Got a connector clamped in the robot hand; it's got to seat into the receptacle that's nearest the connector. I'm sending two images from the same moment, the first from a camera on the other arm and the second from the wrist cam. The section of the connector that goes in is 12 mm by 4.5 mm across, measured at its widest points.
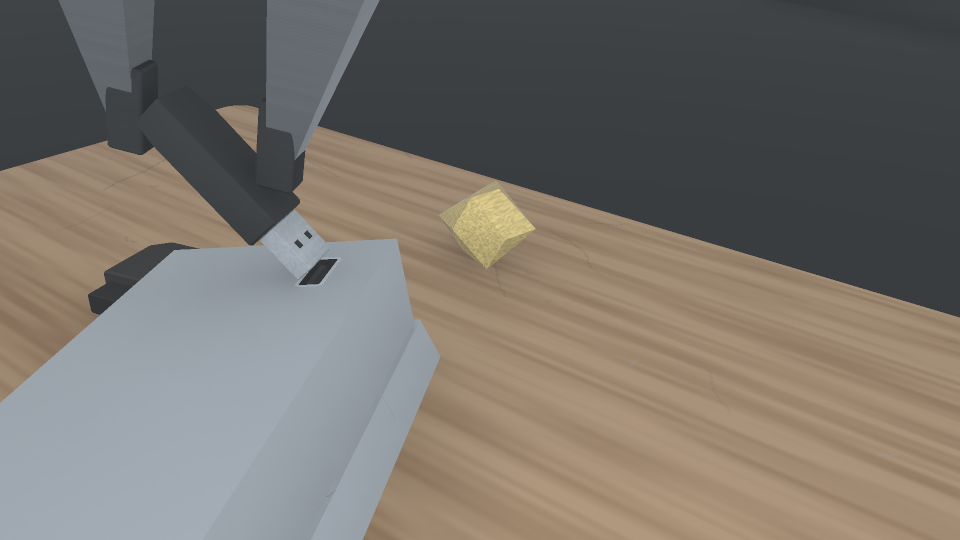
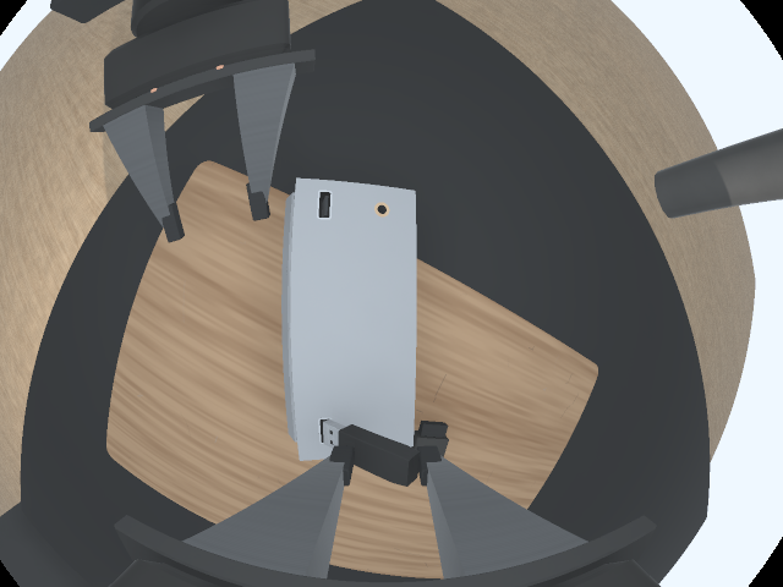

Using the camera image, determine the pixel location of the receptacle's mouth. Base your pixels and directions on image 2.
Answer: (325, 431)

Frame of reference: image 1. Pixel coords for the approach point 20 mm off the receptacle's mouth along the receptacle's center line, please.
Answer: (297, 188)

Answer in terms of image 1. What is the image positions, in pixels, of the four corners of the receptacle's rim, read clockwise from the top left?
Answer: (318, 259), (338, 258), (319, 284), (297, 285)

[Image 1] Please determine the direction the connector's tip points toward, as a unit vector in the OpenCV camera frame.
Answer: [0.66, 0.73, 0.18]

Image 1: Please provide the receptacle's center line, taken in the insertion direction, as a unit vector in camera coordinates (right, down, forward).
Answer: [0.14, 0.89, 0.43]

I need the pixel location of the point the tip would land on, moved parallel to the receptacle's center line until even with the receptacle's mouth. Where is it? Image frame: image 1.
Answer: (317, 273)

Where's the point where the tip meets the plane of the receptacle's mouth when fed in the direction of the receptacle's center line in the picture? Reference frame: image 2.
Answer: (325, 429)

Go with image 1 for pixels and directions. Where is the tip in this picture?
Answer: (315, 263)

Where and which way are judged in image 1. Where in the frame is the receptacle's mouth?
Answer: (318, 271)

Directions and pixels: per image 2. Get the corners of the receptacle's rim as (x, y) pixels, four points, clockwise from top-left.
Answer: (319, 419), (330, 418), (331, 441), (321, 442)

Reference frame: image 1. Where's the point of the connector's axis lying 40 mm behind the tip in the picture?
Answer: (185, 127)

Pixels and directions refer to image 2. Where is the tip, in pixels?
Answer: (326, 431)

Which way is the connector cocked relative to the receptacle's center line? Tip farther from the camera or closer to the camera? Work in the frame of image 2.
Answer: closer

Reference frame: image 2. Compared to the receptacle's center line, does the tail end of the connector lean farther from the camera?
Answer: yes

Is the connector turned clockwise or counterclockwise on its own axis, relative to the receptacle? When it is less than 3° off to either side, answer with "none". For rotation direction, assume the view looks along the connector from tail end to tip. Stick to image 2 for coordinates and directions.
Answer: none
